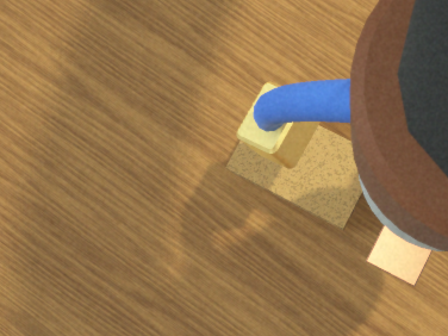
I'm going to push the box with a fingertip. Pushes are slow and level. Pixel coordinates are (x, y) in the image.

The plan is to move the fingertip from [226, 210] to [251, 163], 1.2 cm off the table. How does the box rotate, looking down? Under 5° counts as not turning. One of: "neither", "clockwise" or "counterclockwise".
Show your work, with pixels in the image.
In the image, it goes mostly up.
The center of mass is at [304, 165].
The push's line passes left of the center of mass.
Pushing up, left of the center of mass, turns it clockwise.
Answer: clockwise
